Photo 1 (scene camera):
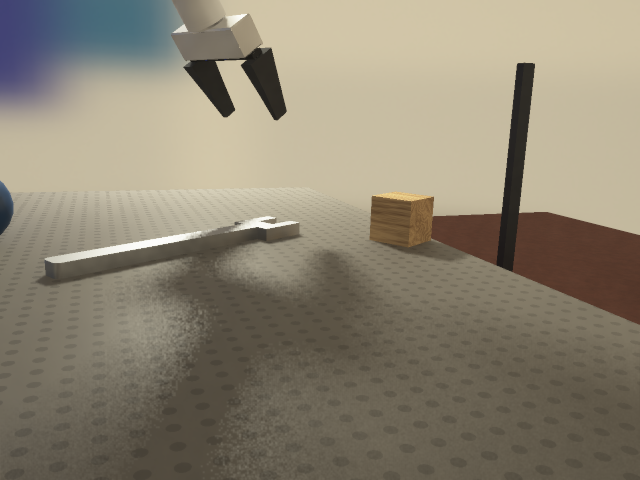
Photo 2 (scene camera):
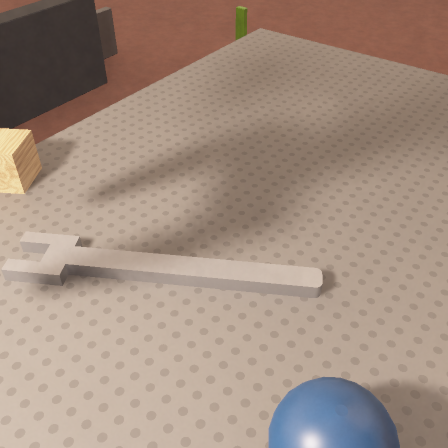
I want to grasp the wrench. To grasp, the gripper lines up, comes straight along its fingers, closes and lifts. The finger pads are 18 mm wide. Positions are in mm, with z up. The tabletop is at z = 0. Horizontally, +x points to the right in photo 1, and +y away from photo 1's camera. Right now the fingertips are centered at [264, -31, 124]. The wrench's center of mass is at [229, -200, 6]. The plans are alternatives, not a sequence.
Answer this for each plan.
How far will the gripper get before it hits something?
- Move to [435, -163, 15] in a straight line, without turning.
About 169 mm
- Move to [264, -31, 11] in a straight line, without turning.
All the way
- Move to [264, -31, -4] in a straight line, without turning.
About 121 mm
